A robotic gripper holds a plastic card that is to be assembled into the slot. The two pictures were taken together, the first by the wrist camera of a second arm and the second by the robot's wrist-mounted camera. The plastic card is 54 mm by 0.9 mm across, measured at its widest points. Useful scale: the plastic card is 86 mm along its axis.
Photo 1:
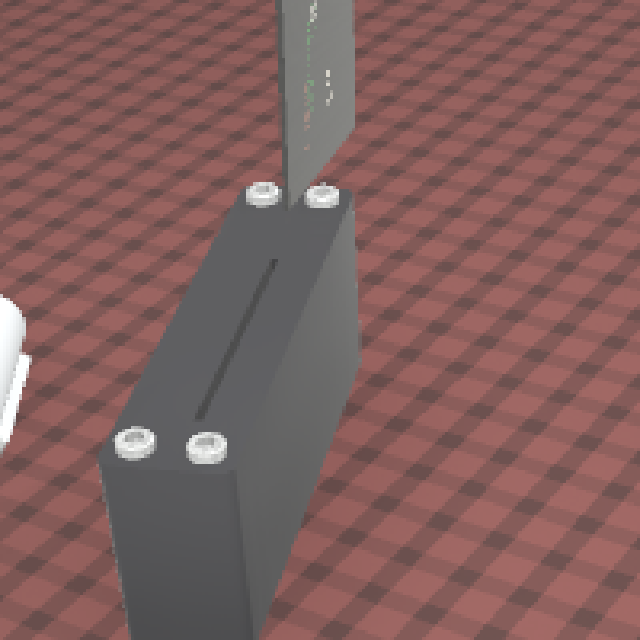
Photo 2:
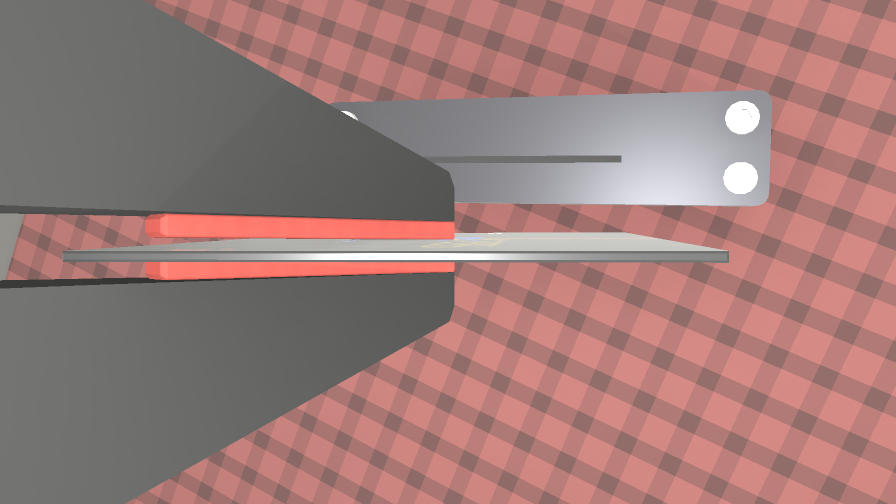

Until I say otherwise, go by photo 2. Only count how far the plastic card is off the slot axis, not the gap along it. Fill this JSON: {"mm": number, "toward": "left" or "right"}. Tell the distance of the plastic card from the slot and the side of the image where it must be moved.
{"mm": 4.1, "toward": "left"}

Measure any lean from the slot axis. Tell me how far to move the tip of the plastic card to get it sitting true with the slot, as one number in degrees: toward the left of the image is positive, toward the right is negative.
-11°

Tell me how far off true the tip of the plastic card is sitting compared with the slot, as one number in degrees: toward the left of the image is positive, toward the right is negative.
11°

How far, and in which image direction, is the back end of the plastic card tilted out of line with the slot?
11° to the right

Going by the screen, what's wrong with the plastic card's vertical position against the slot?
It's low
